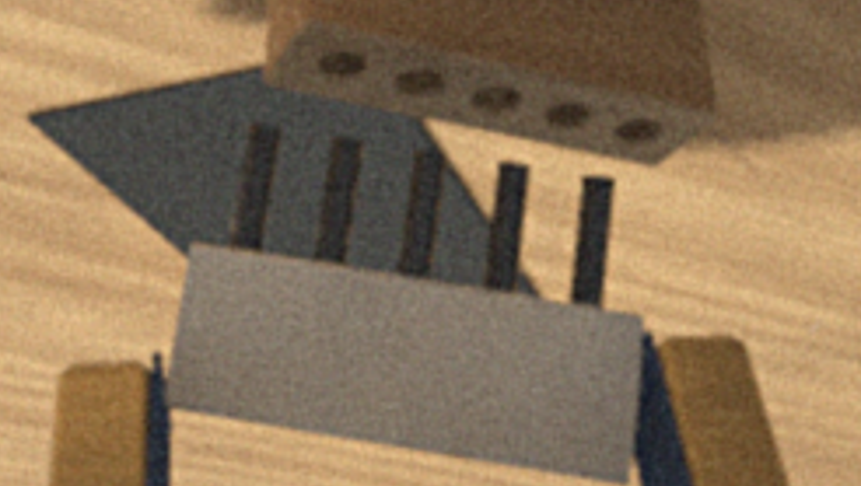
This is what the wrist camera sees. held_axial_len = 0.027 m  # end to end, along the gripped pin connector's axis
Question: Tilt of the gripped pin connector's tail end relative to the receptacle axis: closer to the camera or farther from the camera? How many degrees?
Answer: 17.9° farther

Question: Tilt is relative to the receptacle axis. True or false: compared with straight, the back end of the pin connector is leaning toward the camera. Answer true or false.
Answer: false

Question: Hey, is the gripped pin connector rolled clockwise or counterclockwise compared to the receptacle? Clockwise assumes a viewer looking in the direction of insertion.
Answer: Counterclockwise

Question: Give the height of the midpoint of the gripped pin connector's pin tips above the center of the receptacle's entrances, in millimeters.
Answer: 5.4

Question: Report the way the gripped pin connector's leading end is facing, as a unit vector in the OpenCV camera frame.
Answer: [0.16, -0.95, 0.27]

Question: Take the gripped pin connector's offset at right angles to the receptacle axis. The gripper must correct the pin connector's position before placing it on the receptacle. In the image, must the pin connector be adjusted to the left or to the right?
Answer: To the right

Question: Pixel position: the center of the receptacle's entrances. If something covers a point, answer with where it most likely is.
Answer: [495, 101]

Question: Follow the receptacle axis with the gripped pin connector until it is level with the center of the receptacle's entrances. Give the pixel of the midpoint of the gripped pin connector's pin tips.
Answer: [429, 103]

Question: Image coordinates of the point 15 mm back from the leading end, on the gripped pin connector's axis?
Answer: [409, 310]

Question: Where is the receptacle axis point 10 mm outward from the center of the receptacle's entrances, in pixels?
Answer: [501, 193]

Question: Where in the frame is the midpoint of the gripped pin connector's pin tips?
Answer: [430, 152]
